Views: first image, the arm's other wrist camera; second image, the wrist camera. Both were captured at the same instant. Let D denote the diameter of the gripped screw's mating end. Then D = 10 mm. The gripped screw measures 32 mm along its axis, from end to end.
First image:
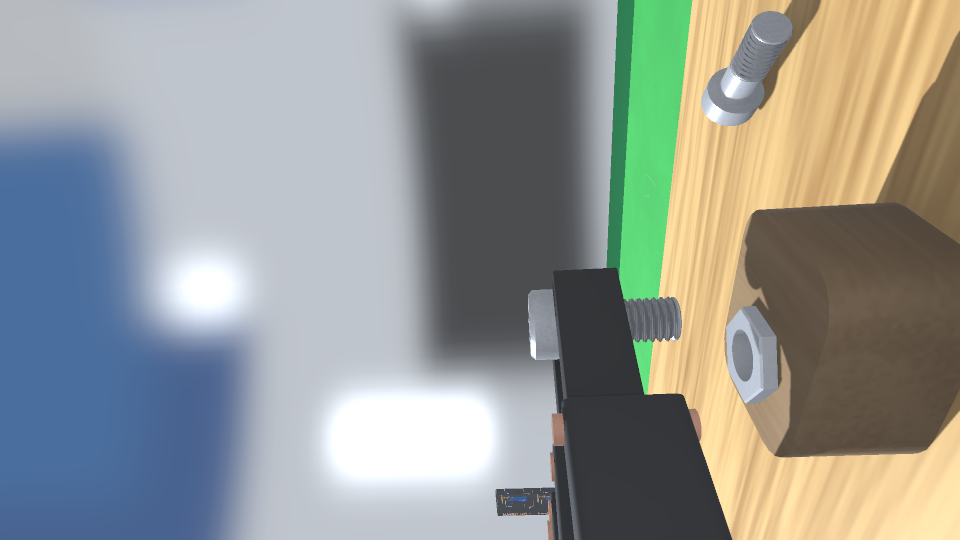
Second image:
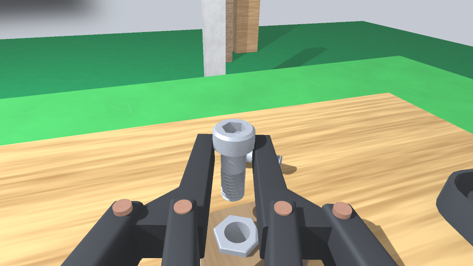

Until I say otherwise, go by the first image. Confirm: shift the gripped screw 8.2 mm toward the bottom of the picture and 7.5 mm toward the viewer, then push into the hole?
Yes. It's already straight, so go ahead.
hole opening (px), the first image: [742, 355]
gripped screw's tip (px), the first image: [675, 318]
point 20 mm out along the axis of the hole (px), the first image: [642, 359]
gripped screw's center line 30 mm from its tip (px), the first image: [538, 324]
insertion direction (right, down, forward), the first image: [1.00, -0.05, -0.06]
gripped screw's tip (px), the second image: [232, 193]
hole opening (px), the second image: [237, 232]
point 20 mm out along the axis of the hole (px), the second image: [238, 195]
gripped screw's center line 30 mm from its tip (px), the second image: [233, 132]
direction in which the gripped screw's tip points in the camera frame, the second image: [-0.02, 0.85, 0.53]
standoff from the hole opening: 10.5 mm
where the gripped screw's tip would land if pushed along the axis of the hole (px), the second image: [232, 211]
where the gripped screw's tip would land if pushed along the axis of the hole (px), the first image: [724, 316]
